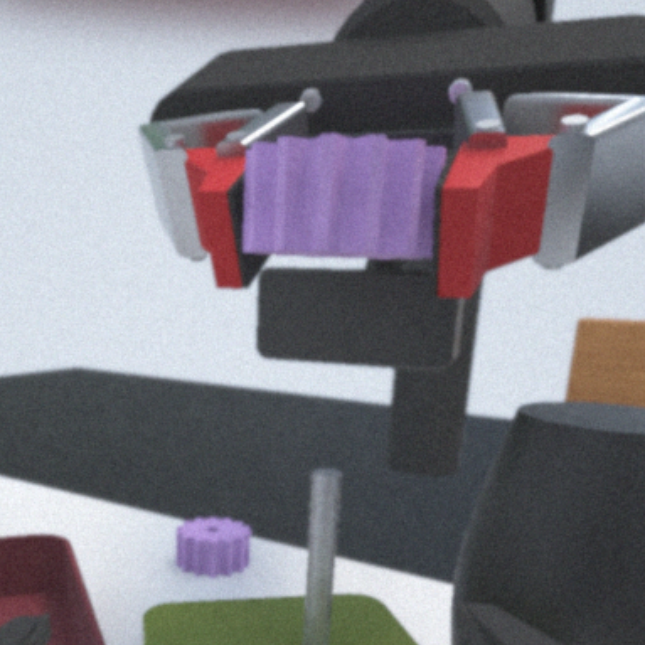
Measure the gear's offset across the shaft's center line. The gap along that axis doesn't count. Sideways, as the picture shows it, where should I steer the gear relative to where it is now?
Further right
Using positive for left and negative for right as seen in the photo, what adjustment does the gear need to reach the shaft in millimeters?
-0.7 mm
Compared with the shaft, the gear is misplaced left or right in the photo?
Left
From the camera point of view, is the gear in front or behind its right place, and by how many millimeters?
In front, 2.9 mm
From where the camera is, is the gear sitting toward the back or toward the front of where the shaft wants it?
front
